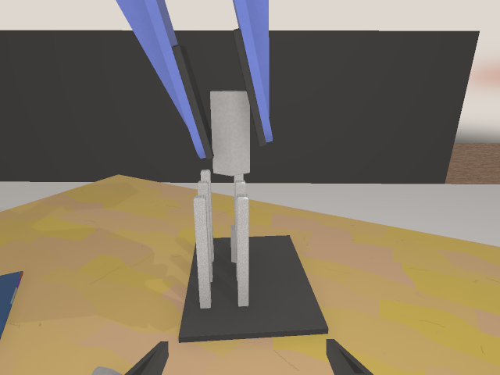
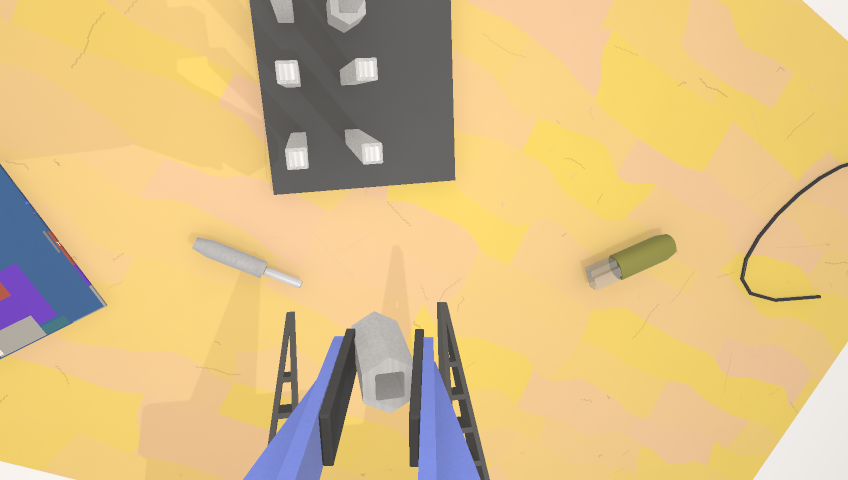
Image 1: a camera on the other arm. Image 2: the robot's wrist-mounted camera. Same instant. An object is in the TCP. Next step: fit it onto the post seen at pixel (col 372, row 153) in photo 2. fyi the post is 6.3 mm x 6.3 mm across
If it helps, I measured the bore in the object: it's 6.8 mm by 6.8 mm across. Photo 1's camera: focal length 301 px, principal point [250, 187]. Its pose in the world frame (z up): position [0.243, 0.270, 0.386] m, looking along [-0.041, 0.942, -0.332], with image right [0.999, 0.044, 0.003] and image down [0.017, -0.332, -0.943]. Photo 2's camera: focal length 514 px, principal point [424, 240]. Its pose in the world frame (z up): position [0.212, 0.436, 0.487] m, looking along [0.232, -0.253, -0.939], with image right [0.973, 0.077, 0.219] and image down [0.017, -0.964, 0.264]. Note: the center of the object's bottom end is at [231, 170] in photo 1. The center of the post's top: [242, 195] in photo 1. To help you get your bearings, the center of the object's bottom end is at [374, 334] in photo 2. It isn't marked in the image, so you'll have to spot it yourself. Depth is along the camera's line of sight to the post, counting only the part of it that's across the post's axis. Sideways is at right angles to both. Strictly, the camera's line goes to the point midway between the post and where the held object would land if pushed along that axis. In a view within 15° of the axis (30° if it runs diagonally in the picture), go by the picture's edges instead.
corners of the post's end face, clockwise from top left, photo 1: [237, 193], [247, 193], [247, 197], [237, 197]
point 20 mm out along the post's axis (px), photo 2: [382, 161]
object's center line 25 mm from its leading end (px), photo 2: [388, 381]
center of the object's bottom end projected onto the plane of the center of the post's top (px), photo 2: [364, 298]
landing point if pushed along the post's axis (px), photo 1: [233, 238]

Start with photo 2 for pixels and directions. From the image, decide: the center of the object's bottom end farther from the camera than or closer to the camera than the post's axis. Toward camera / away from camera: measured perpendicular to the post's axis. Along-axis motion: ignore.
farther

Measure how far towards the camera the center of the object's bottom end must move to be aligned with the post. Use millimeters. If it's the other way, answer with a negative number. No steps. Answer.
41.6

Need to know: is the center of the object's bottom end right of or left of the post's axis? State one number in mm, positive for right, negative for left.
-22.4
